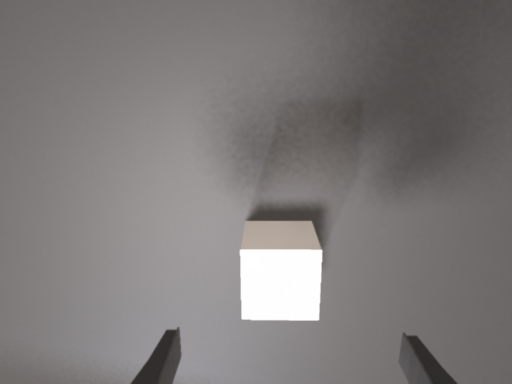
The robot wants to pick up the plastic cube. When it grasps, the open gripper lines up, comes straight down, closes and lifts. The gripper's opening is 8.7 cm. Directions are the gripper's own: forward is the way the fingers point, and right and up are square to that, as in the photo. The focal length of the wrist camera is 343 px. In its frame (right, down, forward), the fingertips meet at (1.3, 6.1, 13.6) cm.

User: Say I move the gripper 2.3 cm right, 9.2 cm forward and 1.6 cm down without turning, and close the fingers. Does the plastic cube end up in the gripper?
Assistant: No

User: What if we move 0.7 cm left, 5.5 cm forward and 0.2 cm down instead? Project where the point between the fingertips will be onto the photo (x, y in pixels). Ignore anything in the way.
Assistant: (270, 276)

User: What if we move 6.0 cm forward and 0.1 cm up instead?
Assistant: (282, 267)

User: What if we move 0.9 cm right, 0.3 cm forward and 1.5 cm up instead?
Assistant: (313, 306)
